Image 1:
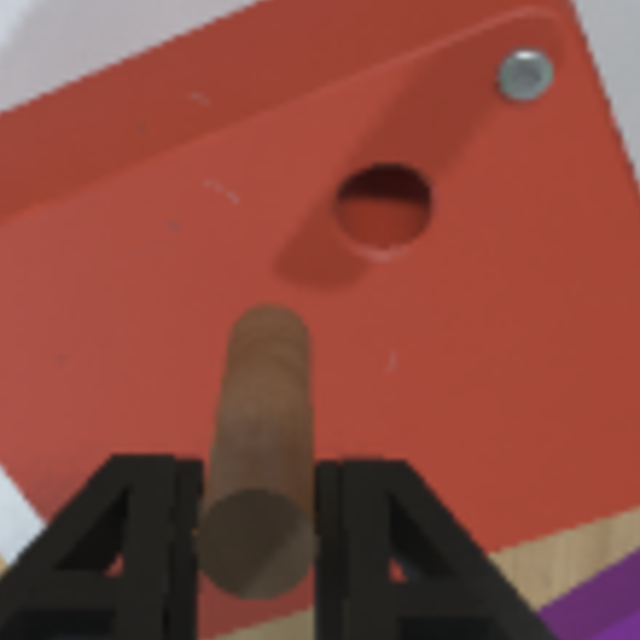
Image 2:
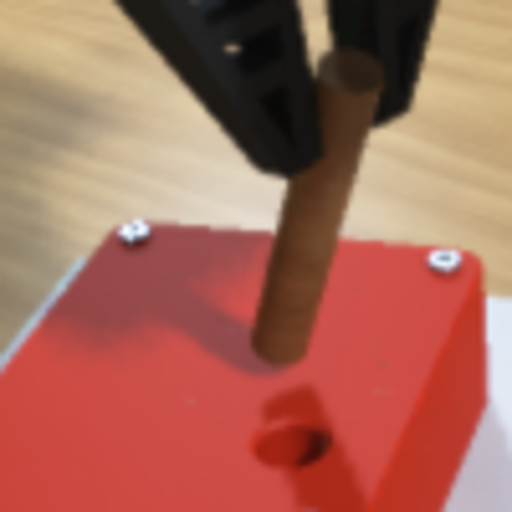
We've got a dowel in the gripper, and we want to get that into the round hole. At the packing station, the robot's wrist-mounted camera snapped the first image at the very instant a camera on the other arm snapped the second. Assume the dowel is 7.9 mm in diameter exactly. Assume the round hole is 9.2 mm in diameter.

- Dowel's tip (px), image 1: (269, 344)
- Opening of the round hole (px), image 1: (384, 212)
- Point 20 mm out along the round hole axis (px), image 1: (396, 344)
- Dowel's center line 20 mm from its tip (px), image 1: (265, 409)
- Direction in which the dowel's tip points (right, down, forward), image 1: [0.02, -0.30, 0.95]
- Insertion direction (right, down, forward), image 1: [0.01, -0.63, 0.77]
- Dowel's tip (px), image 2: (279, 343)
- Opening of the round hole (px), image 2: (290, 442)
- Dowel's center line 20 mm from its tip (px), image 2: (305, 241)
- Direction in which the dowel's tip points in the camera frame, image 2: [-0.20, 0.59, 0.79]
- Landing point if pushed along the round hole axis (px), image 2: (282, 371)
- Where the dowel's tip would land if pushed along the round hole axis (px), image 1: (270, 315)

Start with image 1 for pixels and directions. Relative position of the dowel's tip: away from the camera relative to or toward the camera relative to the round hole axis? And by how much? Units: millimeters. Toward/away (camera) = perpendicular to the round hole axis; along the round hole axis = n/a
Away, 11 mm

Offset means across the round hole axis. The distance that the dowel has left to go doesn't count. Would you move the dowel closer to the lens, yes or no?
Yes

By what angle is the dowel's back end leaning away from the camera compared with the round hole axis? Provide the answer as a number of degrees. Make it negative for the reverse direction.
-22.0

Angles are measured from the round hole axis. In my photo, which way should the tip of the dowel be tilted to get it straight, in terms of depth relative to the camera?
Toward the camera

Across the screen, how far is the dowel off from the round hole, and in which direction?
11 mm to the left
